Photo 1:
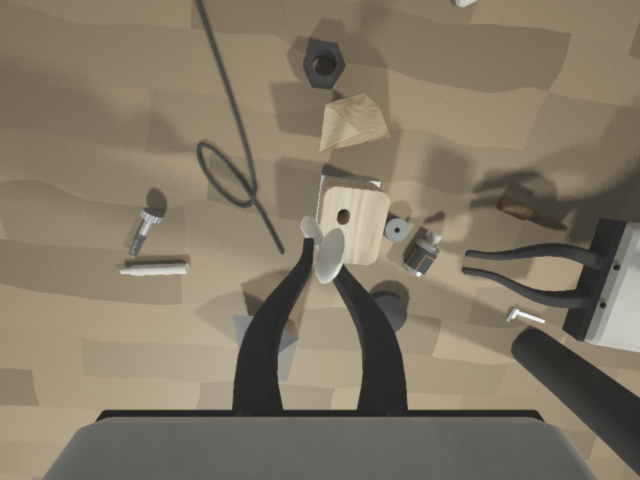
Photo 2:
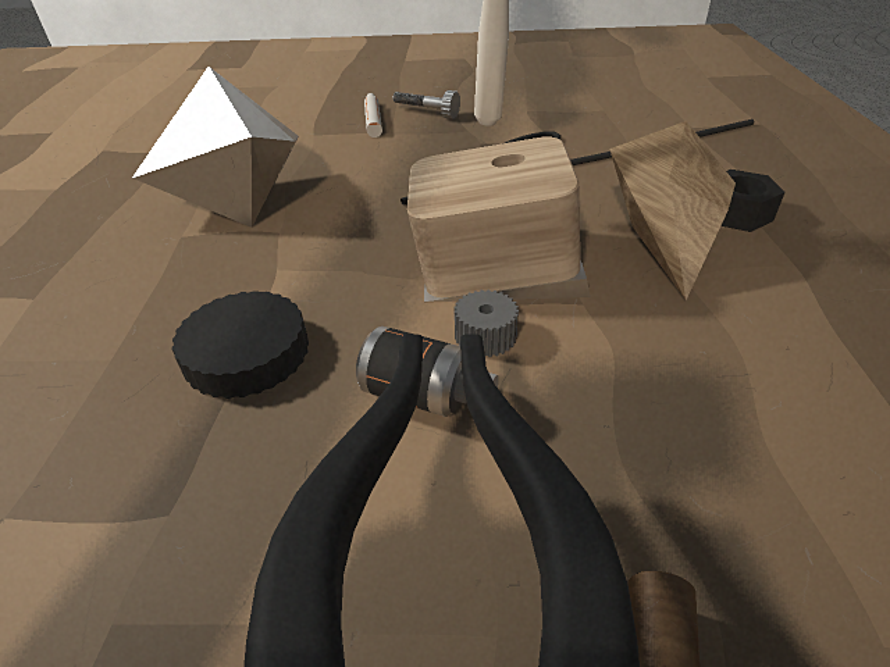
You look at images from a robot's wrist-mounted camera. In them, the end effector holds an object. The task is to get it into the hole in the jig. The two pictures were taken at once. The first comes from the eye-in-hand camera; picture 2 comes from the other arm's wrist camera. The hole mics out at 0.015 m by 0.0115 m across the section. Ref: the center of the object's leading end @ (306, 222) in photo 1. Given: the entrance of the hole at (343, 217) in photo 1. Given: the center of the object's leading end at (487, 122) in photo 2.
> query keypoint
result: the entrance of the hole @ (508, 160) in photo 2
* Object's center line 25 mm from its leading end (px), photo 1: (310, 227)
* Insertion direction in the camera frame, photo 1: [-0.06, -0.39, 0.92]
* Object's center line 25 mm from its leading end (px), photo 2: (491, 69)
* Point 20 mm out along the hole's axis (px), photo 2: (503, 116)
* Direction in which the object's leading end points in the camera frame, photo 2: [-0.01, 0.69, 0.73]
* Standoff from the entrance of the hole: 5.7 mm
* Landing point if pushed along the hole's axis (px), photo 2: (488, 134)
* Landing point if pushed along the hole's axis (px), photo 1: (306, 220)
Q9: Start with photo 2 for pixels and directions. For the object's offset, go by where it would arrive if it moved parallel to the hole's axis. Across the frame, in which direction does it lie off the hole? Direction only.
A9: left
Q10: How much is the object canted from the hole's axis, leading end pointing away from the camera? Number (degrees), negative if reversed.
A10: +4
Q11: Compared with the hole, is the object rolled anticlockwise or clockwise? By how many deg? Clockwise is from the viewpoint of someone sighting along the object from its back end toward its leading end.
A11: Clockwise, 18 degrees
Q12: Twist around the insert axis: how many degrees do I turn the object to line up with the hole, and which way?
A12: 18°, counterclockwise
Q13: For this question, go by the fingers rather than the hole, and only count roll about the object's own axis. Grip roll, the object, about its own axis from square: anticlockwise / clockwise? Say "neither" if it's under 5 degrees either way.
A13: Clockwise
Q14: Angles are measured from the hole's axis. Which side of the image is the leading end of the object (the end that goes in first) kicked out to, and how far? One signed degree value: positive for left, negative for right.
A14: 11°
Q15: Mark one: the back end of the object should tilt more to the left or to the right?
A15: left
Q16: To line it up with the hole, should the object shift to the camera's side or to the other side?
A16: the camera's side
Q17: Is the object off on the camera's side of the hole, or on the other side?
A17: the other side
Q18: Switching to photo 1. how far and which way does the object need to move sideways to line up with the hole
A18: 32.2 mm right
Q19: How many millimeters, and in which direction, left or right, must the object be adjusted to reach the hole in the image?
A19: 32.2 mm, right
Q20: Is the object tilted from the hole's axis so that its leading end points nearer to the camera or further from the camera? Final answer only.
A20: Further
